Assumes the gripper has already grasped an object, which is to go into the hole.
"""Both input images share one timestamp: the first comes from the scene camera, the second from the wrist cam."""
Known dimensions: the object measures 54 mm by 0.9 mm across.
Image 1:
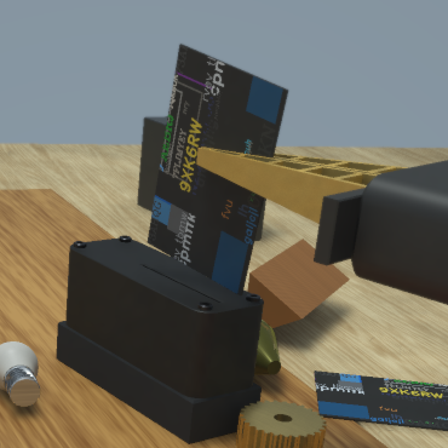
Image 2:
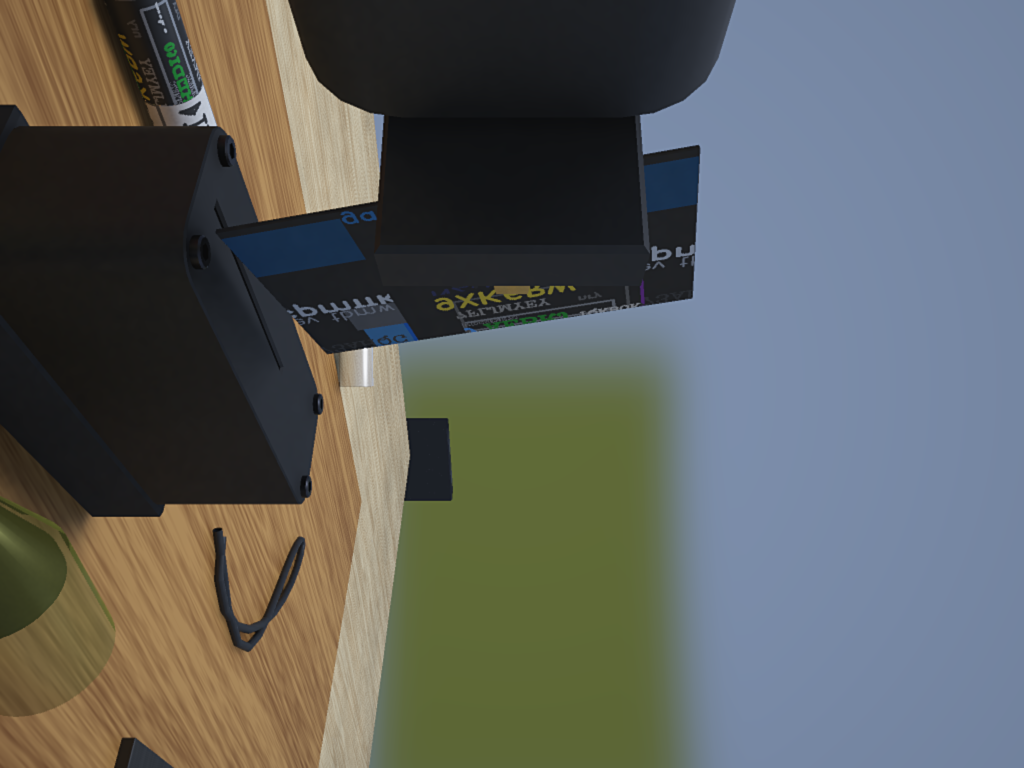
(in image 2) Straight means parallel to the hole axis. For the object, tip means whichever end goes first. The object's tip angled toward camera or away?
away
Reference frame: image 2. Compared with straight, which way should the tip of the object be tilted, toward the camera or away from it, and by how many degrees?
Toward the camera, 6°
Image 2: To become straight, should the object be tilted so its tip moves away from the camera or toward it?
It should be tilted so its tip moves toward the camera.
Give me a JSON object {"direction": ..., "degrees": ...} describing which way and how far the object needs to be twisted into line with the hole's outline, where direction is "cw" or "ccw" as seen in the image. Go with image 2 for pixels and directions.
{"direction": "cw", "degrees": 11}
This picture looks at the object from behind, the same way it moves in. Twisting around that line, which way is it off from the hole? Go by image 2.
Counterclockwise.
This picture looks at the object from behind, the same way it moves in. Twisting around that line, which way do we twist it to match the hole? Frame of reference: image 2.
Clockwise.
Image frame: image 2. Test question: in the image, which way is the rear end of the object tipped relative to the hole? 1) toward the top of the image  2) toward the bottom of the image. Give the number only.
1
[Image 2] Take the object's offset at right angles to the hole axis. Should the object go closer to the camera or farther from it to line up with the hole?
Farther
